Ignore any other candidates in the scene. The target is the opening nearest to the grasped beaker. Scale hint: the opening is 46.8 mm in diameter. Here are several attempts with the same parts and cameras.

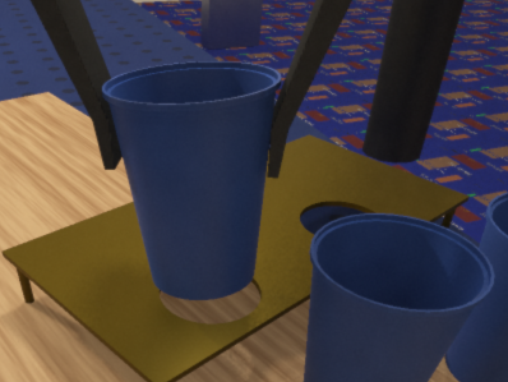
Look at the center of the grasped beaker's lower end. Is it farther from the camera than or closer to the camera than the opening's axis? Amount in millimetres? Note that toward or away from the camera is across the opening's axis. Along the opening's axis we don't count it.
3.8 mm closer

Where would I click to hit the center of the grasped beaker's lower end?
(203, 272)

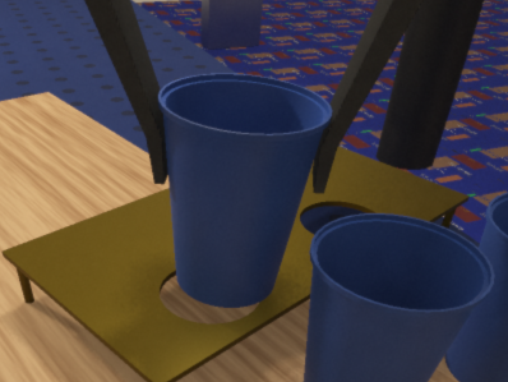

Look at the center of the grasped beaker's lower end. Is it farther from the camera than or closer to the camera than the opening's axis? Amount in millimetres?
2.7 mm farther

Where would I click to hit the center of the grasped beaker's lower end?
(225, 277)

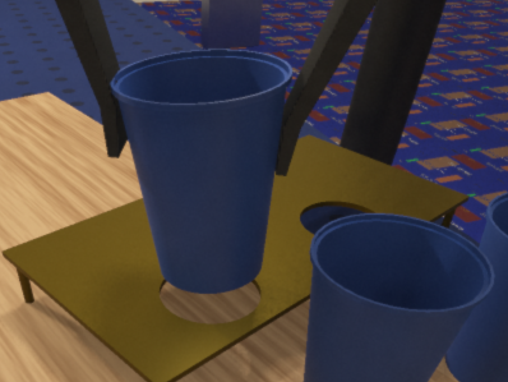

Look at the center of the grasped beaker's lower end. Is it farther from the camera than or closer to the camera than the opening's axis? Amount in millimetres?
0.4 mm closer

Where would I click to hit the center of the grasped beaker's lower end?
(211, 263)

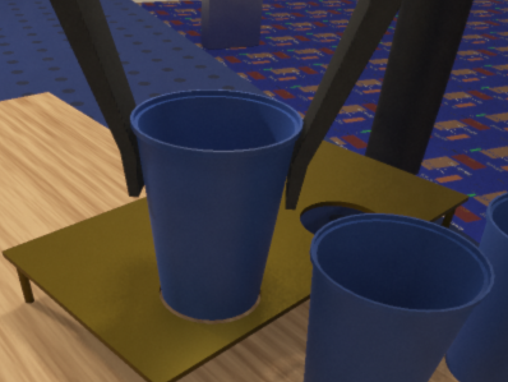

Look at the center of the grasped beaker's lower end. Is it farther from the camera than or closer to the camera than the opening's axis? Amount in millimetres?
0.0 mm

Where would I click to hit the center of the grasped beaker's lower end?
(210, 289)

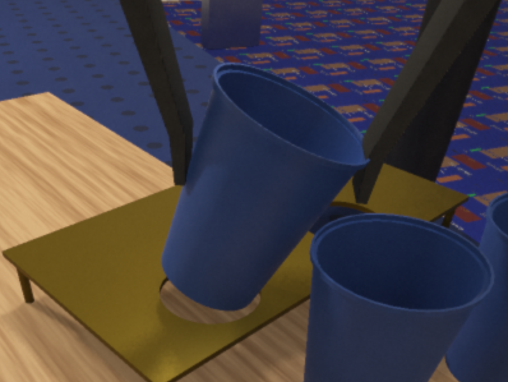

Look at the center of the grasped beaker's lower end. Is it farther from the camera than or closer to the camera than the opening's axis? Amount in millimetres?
2.5 mm closer

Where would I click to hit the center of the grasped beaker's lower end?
(209, 274)

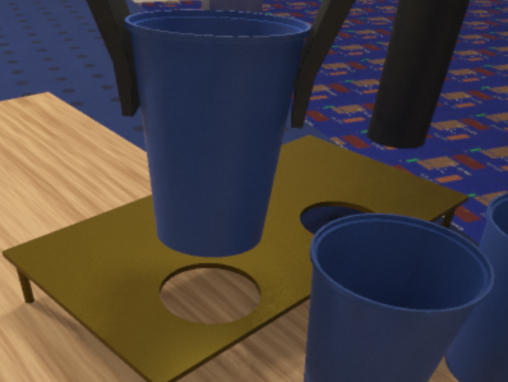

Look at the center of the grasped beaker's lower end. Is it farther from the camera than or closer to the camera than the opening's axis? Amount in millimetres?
2.8 mm farther

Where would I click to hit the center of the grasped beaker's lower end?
(209, 232)

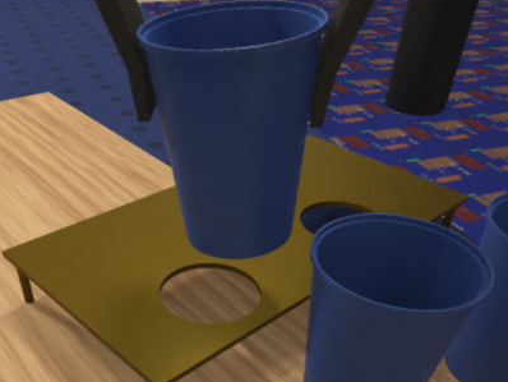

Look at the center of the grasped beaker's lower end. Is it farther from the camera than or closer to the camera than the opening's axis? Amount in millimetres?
3.8 mm farther

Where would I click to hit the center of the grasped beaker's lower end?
(238, 229)

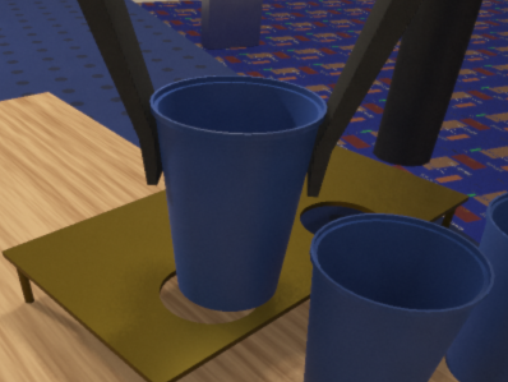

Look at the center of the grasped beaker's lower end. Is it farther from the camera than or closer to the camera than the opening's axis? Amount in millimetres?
0.9 mm closer

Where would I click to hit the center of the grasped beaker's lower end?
(227, 281)
